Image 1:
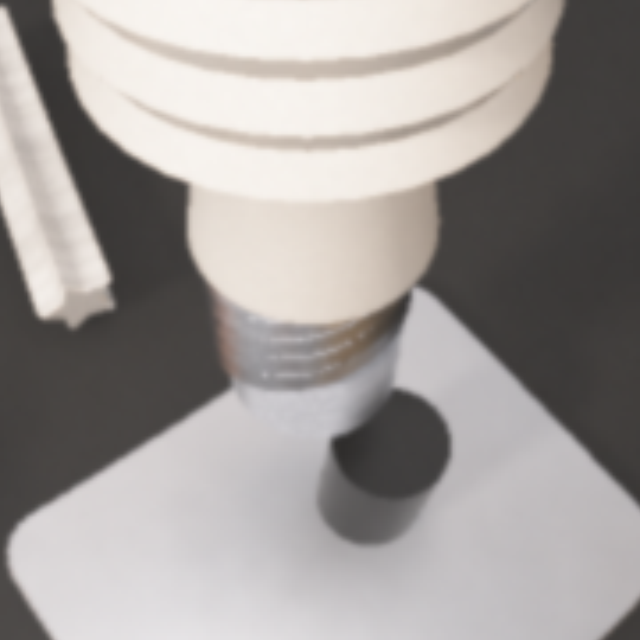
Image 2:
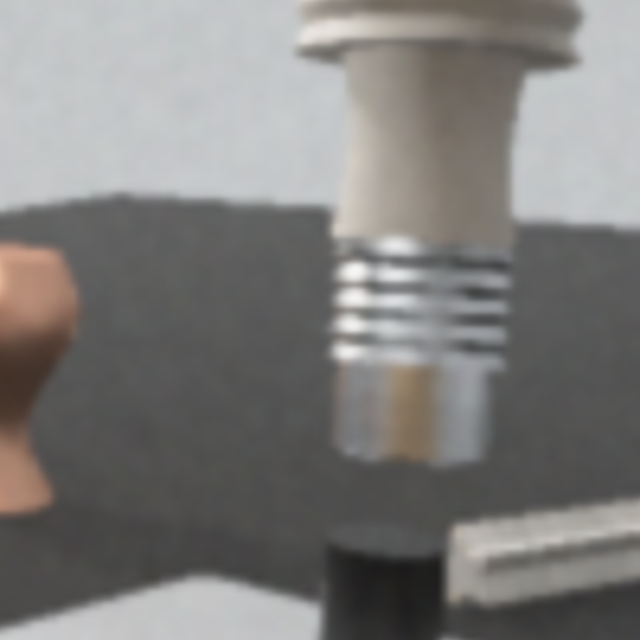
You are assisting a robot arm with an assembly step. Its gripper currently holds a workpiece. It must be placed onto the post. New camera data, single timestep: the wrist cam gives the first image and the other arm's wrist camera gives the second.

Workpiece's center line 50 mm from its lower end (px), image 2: x=432, y=110
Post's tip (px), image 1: x=392, y=441
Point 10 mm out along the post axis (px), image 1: x=404, y=410
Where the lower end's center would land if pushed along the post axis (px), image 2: x=404, y=519
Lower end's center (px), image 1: x=313, y=363
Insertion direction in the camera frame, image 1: [0.00, 0.62, 0.79]
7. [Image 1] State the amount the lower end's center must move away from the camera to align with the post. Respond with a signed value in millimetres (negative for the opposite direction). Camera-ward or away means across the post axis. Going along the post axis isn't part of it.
-3.2
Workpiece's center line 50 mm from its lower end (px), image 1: x=310, y=82
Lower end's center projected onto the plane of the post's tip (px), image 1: x=307, y=396
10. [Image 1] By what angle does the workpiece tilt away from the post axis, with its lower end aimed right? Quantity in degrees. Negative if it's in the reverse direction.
+5
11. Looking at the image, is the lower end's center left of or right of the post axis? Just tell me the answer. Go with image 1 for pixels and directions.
Left
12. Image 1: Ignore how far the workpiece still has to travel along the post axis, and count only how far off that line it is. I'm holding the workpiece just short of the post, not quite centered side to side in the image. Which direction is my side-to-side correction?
Rightward.
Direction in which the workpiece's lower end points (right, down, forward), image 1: [0.09, 0.64, 0.77]
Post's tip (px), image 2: x=387, y=539
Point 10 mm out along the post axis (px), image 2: x=392, y=469
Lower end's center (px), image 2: x=409, y=453
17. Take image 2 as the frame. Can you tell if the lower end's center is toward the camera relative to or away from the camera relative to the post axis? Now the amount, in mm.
Away, 13.6 mm
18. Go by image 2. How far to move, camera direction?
13.6 mm toward the camera.
